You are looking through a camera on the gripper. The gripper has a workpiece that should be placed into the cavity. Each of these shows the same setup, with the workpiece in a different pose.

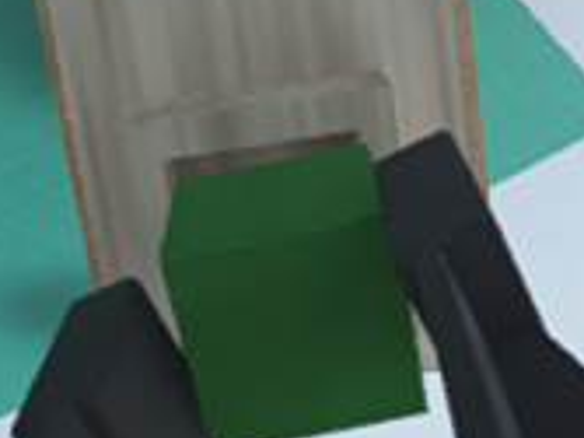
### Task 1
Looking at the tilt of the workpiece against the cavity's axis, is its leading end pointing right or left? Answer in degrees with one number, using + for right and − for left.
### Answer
1
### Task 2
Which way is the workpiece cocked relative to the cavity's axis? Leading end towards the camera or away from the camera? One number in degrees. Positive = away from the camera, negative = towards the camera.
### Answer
0
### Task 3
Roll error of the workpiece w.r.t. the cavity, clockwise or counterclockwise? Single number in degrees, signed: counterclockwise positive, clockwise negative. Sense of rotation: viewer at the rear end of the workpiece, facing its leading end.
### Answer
3
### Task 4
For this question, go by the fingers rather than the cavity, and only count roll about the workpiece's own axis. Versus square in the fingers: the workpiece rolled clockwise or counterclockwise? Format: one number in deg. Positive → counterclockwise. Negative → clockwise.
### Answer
-15
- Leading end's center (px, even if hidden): (290, 249)

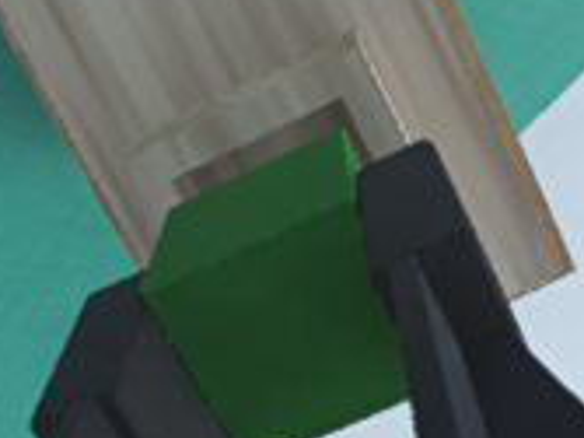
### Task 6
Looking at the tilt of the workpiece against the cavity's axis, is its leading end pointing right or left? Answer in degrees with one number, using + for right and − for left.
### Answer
0
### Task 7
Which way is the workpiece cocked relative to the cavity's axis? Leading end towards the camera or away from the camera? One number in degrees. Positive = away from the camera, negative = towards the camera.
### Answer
0
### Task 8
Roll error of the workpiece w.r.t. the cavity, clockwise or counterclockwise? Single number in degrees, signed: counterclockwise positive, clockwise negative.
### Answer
0
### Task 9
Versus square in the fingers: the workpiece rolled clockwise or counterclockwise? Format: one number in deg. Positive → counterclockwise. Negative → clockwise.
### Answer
0
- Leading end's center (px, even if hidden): (297, 248)

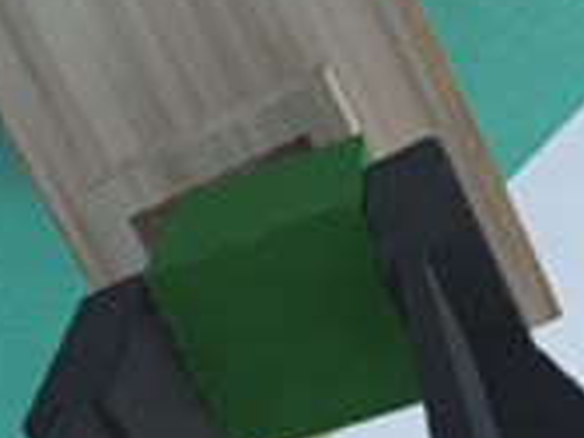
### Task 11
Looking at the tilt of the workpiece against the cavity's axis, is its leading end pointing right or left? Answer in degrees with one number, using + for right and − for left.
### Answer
3
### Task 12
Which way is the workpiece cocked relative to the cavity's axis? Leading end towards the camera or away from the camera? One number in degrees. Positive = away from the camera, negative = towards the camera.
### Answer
-2
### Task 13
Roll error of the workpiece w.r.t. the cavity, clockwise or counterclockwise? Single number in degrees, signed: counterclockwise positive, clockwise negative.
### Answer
-5
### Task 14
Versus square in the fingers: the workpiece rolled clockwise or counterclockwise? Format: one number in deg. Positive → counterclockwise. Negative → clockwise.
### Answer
-5
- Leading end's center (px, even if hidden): (307, 249)

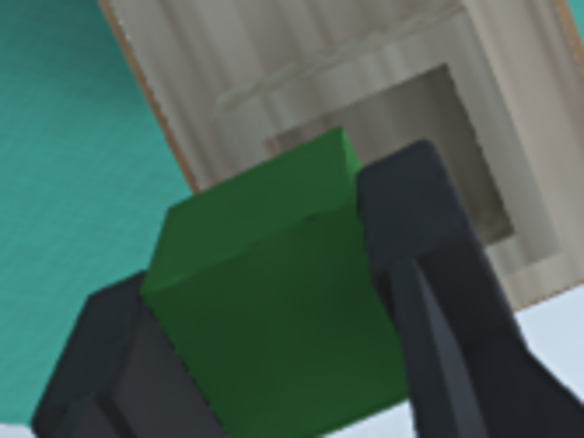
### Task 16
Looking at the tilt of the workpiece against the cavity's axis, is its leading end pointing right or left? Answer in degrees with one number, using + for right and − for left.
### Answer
-1
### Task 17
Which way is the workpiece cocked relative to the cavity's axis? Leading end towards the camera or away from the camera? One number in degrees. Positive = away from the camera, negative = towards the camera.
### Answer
0
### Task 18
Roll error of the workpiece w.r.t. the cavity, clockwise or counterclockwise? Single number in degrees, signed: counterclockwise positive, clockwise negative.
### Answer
3
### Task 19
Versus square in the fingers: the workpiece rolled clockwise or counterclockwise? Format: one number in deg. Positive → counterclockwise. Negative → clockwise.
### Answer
0
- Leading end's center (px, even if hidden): (296, 246)

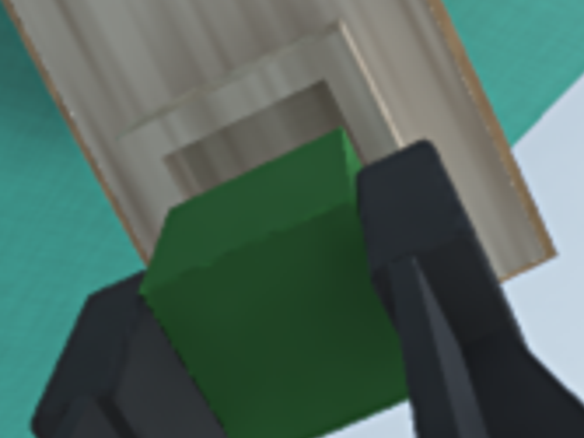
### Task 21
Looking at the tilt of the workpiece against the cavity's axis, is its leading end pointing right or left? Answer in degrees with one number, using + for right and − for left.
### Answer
-2
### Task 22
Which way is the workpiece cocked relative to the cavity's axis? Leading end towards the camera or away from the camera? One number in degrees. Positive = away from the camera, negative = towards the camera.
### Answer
-2
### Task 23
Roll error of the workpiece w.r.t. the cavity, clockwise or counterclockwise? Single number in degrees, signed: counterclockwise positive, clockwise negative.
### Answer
0
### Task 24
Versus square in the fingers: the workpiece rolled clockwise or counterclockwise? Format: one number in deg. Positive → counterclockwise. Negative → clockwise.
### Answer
0
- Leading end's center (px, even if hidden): (297, 248)

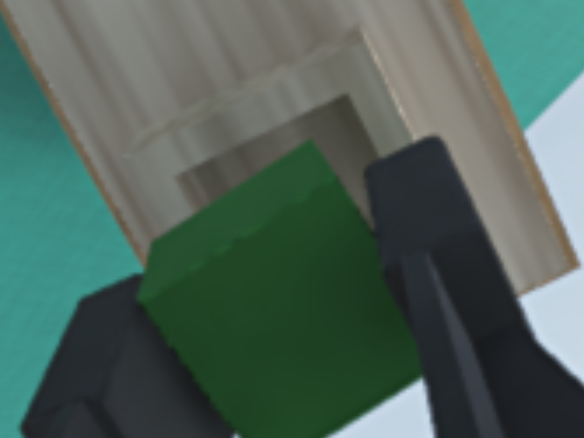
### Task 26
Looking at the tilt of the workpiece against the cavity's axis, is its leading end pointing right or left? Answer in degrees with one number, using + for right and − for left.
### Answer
-5
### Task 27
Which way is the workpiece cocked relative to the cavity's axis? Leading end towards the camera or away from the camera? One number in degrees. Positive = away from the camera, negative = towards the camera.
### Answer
8
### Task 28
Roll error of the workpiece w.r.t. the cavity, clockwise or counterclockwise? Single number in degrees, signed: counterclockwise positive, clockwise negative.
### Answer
6
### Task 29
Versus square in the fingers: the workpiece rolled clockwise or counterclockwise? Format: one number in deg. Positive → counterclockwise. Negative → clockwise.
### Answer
6
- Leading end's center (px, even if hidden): (282, 266)
